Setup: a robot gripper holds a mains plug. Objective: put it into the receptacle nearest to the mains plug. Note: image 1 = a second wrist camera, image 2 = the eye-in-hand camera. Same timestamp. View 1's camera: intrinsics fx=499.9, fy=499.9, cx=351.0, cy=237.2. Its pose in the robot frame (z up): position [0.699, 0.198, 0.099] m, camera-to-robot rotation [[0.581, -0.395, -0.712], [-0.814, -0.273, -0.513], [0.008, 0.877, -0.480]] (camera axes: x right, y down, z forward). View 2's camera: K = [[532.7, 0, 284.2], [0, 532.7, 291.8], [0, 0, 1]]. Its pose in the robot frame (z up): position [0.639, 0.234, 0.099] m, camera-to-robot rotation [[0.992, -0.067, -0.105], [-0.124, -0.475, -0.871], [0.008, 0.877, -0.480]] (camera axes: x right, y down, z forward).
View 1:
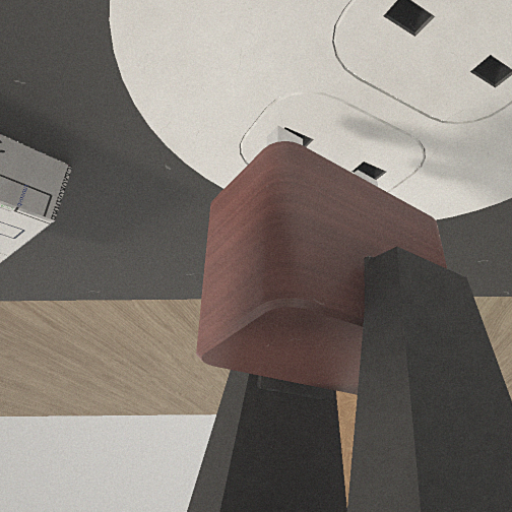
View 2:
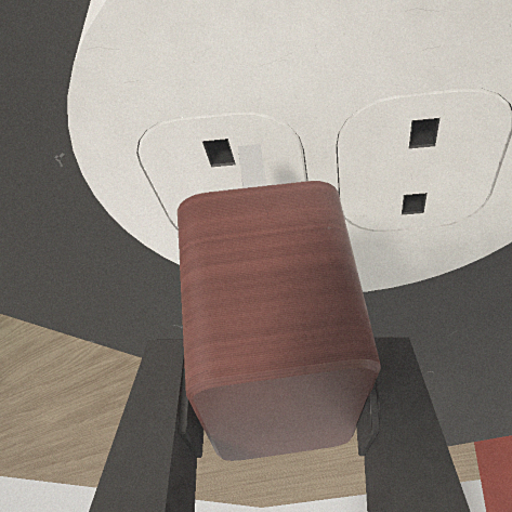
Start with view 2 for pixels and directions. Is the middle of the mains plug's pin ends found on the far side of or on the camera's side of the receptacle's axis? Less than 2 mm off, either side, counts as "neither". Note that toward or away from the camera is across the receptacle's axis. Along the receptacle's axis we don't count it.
camera's side
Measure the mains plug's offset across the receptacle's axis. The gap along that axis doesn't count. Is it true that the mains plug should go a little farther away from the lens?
Yes
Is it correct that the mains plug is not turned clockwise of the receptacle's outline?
No
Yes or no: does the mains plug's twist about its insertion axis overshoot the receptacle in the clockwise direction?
Yes
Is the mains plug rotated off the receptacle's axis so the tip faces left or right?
left
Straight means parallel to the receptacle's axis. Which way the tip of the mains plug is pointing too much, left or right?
It points too much to the left.
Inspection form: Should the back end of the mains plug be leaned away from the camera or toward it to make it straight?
The back end should be leaned 1.7° away from the camera.
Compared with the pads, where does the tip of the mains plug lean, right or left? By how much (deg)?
7.5° left
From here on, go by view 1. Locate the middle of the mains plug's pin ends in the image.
(325, 158)
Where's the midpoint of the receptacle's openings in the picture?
(333, 156)
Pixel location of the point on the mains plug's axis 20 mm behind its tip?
(330, 231)
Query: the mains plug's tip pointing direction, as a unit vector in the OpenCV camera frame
[-0.08, -0.82, 0.57]
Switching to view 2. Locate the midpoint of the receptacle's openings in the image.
(230, 188)
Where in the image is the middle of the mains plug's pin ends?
(253, 194)
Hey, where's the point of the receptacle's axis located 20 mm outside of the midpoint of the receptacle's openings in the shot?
(226, 266)
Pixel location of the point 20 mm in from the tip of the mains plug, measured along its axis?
(265, 279)
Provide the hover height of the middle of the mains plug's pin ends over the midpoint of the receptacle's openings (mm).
7.5
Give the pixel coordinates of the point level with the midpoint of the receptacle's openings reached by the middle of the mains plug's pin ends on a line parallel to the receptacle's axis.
(254, 166)
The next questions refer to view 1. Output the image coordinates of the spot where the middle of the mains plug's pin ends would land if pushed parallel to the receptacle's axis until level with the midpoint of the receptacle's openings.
(325, 132)
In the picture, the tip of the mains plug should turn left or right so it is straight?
right
